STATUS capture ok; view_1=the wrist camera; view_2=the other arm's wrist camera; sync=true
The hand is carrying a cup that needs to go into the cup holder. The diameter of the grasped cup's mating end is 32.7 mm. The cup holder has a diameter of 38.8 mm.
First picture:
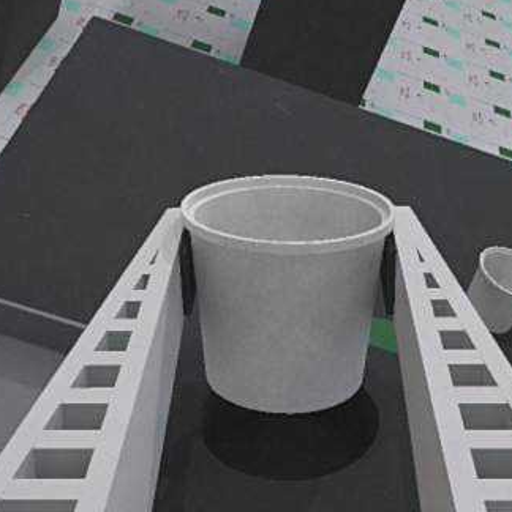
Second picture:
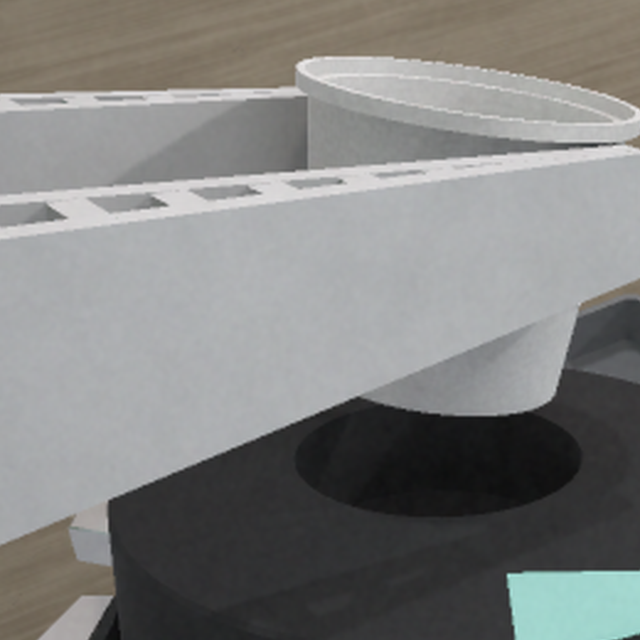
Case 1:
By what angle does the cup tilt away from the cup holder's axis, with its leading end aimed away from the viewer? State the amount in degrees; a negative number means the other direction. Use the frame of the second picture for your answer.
-2
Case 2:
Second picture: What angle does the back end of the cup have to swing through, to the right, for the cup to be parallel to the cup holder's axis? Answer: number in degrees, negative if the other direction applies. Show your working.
Leading end at (433, 370)
30 mm back along its center line: (463, 143)
If it were straight, that would be at (430, 143)
The difference has a component of 33.3 px to the right
At about 8.07 px/mm, that's 33.3 / 8.07 = 4.1 mm
Its back end leans asin(4.1 / 30) = 8° that way, so its leading end points to the left
Final answer: -8
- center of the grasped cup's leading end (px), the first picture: (284, 372)
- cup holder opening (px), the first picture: (288, 416)
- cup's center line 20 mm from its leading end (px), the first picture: (286, 283)
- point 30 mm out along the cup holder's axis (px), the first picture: (286, 296)
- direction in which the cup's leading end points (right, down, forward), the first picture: [-0.02, 0.97, 0.24]
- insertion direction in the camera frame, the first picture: [0.02, 0.93, 0.37]
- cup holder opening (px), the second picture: (438, 453)
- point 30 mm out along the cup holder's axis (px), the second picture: (436, 236)
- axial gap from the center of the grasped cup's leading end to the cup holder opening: 11.7 mm
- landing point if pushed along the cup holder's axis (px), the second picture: (434, 452)
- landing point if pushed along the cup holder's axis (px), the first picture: (285, 417)
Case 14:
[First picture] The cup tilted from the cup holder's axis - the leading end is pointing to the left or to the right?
left
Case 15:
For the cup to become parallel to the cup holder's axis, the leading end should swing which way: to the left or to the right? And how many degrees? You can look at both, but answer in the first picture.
right, 2 degrees
